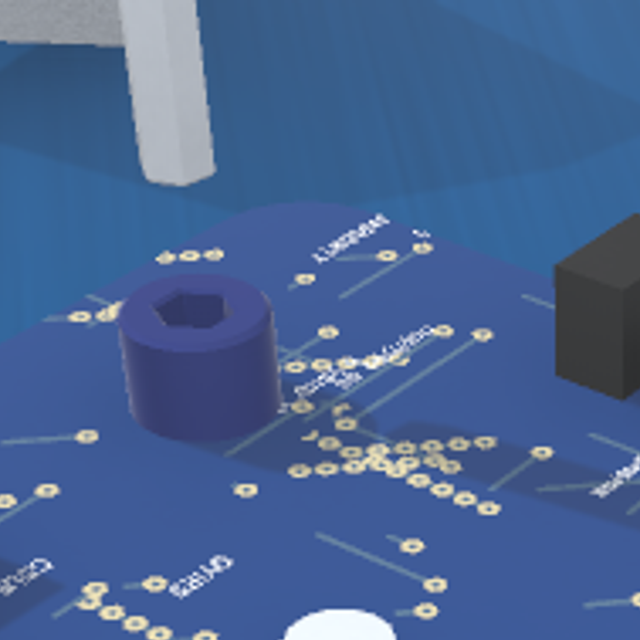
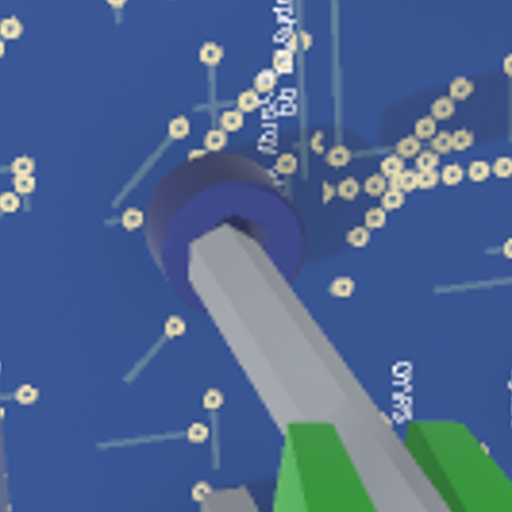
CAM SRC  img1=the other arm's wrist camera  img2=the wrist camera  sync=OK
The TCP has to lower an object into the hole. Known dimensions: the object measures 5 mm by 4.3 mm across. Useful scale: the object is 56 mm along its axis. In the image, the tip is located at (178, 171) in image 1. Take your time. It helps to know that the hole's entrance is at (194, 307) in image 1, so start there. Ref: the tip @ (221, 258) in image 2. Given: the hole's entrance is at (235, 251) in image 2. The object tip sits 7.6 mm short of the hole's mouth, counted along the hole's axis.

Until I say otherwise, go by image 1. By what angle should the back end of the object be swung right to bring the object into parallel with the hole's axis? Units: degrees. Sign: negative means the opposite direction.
0

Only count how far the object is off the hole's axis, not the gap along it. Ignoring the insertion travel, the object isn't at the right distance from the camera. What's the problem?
It's too far from the camera.

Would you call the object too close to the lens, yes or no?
No
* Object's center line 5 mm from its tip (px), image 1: (168, 96)
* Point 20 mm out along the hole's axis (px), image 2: (309, 359)
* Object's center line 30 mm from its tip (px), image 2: (345, 445)
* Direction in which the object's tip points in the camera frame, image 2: [-0.05, -0.41, 0.91]
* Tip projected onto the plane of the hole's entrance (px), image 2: (197, 221)
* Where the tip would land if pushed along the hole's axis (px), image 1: (192, 280)

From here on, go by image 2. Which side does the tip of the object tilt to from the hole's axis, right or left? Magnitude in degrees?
0 degrees
